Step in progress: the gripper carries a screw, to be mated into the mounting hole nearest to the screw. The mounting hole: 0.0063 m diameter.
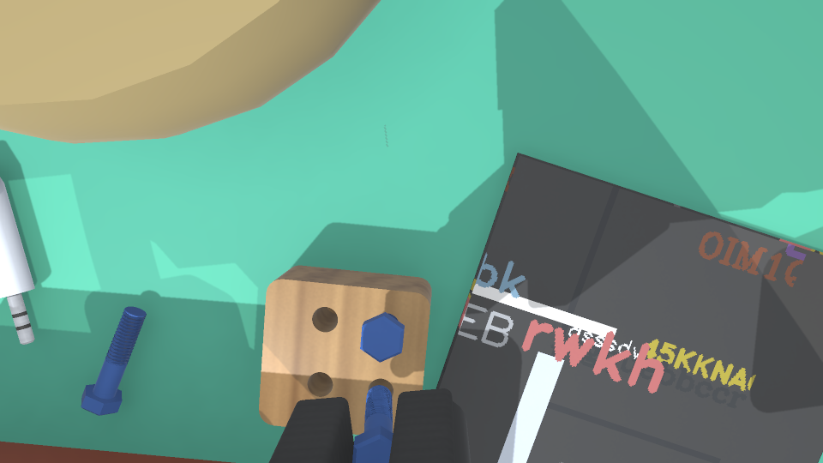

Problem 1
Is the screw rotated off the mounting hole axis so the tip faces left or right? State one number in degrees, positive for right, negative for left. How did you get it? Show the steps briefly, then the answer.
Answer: Tip at (379, 396)
20 mm back along its center line: (378, 438)
If it were straight, that would be at (368, 434)
The difference has a component of 9.9 px right
At about 4.99 px/mm, that's 9.9 / 4.99 = 2.0 mm
Its tail end leans asin(2.0 / 20) = 6° that way, so its tip points left
Answer: -6
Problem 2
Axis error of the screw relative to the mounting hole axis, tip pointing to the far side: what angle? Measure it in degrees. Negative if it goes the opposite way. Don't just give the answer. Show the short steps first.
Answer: Tip at (379, 396)
20 mm back along its center line: (378, 438)
If it were straight, that would be at (368, 434)
The difference has a component of 1.3 px to the far side
At about 4.73 px/mm, that's 1.3 / 4.73 = 0.3 mm
Its tail end leans asin(0.3 / 20) = 1° that way, so its tip points to the near side
Answer: -1
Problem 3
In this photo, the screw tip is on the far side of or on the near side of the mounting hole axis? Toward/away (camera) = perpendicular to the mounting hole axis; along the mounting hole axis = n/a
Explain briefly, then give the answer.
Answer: Tip at (379, 396), mounting hole at (380, 391)
Gap along the axis ≈ 7.9 mm
Pushed straight in, it lands at (382, 384)
Its miss has a component of 6.9 px to the near side
Scale that way ≈ 3.93 px/mm
Offset = 6.9 / 3.93 = 1.8 mm
Answer: near side
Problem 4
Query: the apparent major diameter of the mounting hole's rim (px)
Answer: 26 px
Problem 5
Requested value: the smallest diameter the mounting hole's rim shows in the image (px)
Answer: 24 px
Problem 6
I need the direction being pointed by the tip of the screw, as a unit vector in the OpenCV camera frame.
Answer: [-0.04, -0.16, 0.99]
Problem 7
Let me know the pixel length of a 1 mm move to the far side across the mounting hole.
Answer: 3.9
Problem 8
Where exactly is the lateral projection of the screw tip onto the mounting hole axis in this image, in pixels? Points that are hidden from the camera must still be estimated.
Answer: (377, 403)
